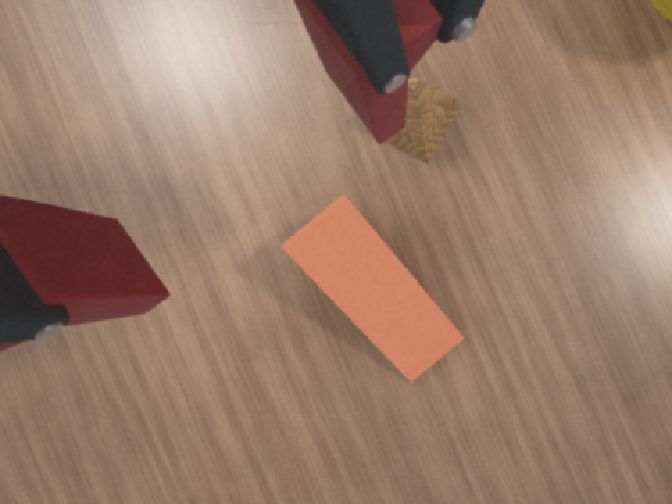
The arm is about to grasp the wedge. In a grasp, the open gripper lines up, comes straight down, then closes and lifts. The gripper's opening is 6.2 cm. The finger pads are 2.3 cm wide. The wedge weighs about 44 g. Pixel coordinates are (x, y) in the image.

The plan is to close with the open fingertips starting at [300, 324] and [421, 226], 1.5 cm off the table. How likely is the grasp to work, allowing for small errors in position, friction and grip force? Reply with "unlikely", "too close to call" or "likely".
likely
